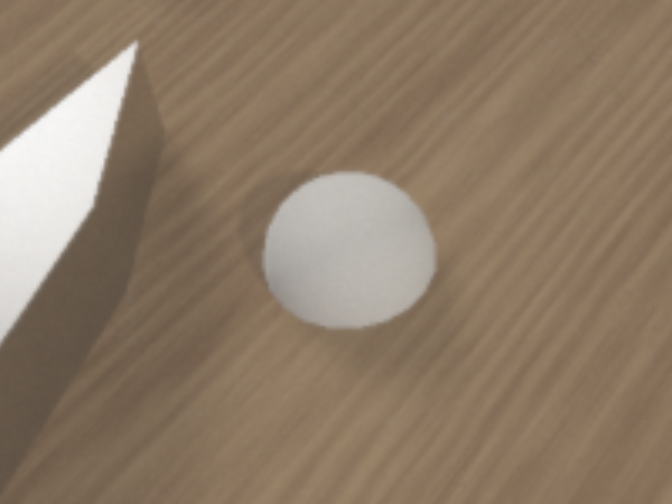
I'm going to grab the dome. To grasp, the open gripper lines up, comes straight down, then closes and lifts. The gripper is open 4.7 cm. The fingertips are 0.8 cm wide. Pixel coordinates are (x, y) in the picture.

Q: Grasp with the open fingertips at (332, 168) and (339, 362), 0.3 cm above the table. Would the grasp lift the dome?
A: Yes.
